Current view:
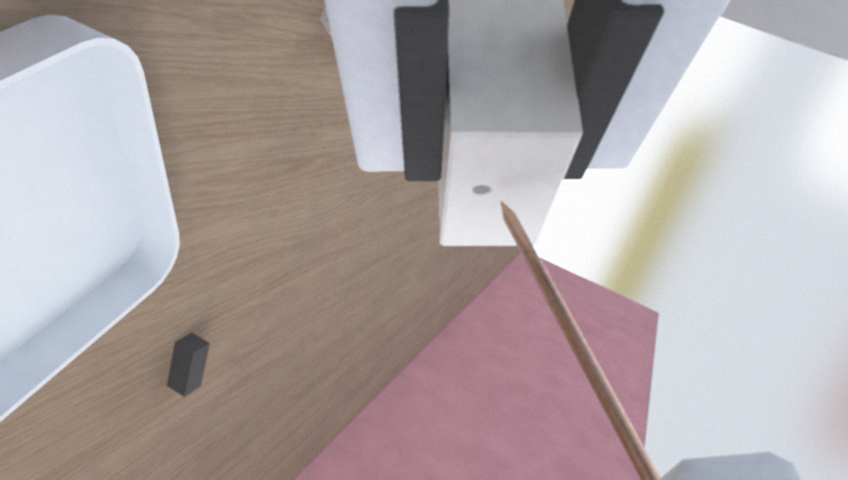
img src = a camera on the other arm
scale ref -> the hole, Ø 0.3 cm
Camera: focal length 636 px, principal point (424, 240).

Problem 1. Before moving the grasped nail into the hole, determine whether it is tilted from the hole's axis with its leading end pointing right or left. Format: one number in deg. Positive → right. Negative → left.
-20
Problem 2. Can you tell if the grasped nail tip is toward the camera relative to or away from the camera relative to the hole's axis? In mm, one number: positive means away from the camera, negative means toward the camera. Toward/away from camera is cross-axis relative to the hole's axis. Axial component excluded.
-0.6
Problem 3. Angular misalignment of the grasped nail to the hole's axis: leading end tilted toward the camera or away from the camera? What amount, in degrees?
7 degrees away
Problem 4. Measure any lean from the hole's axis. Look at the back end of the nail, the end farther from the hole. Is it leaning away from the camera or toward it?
Toward it
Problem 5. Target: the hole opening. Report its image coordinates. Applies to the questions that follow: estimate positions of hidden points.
(481, 190)
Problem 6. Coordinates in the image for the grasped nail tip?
(501, 201)
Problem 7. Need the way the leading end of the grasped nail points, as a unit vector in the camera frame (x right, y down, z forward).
[-0.33, -0.76, 0.55]
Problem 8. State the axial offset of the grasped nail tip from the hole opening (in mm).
2.4
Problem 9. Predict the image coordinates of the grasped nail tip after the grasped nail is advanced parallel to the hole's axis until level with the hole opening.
(500, 187)
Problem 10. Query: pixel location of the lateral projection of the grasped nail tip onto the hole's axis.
(482, 204)
